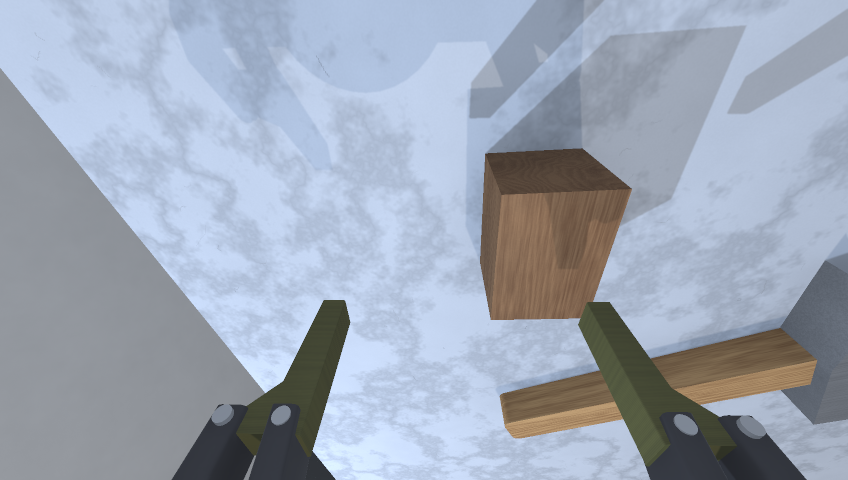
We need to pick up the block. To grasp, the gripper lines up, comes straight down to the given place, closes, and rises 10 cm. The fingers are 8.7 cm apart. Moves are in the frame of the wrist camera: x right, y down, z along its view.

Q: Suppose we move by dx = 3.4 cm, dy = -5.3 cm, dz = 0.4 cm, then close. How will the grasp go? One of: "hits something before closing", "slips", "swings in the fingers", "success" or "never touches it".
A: success

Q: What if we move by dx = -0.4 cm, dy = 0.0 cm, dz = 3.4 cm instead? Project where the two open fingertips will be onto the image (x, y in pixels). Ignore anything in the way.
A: (356, 295) and (536, 296)

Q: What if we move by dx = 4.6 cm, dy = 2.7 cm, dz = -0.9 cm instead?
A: (472, 394) and (731, 399)

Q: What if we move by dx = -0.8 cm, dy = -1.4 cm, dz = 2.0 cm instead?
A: (341, 270) and (539, 270)
